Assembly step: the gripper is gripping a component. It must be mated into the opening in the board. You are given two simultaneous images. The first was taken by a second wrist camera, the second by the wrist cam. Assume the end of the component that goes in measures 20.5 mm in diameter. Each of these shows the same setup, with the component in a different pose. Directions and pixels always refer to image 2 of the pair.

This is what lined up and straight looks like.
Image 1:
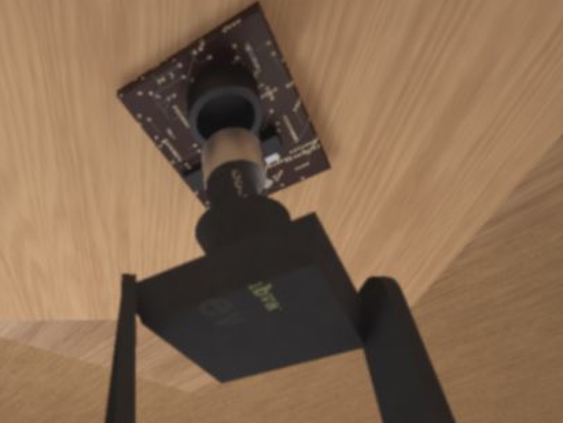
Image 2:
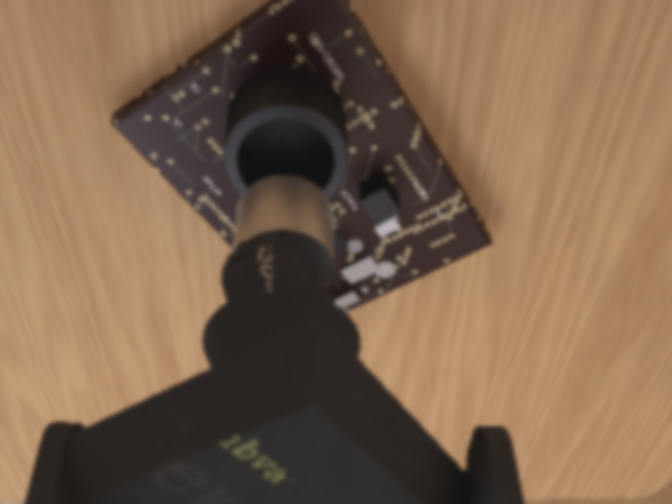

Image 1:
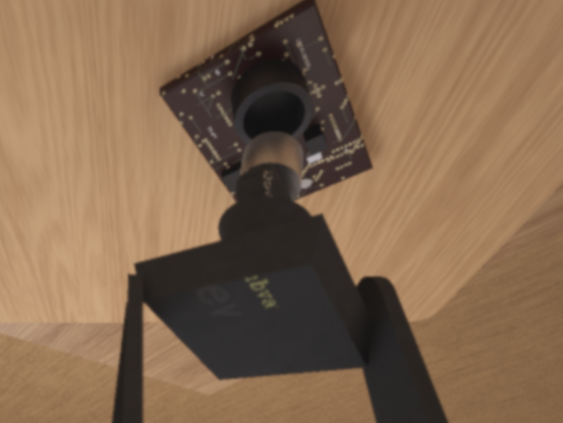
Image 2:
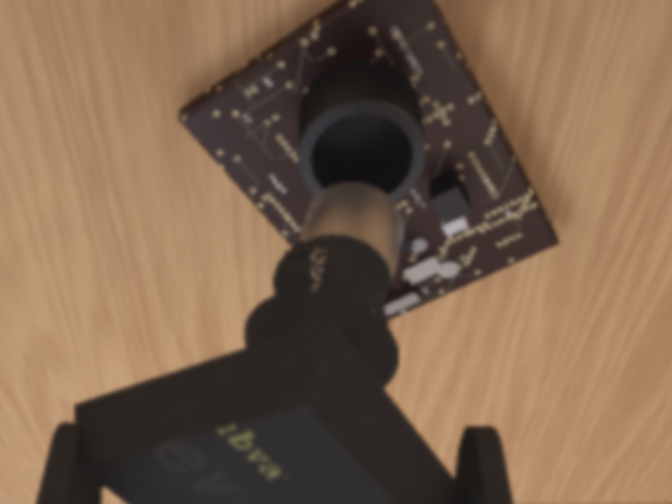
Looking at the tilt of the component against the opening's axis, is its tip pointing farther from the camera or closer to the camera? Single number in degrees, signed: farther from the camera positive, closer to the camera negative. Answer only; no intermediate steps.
2.0
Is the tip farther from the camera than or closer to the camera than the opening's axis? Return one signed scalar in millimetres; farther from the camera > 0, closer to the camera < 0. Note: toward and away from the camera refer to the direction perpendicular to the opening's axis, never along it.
4.4
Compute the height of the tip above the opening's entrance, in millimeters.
14.3

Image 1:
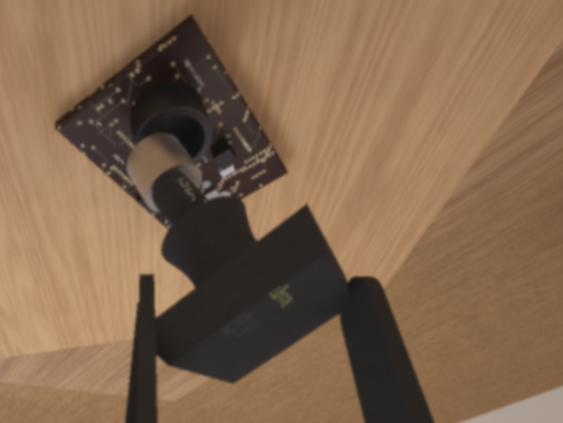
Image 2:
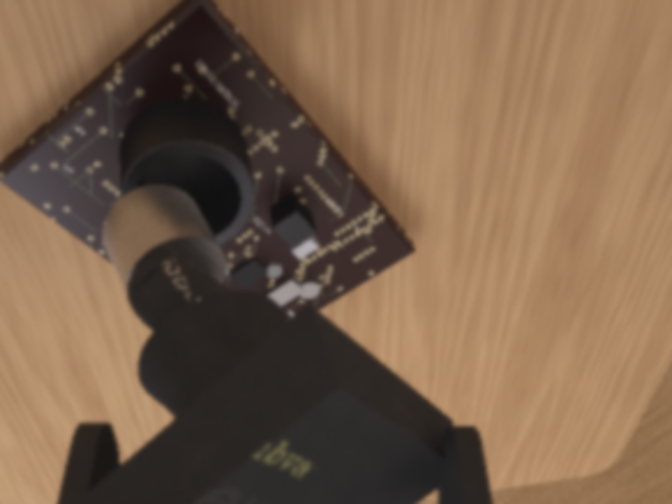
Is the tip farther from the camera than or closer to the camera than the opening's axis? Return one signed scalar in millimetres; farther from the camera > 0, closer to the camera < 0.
1.7
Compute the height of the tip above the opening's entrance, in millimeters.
5.3
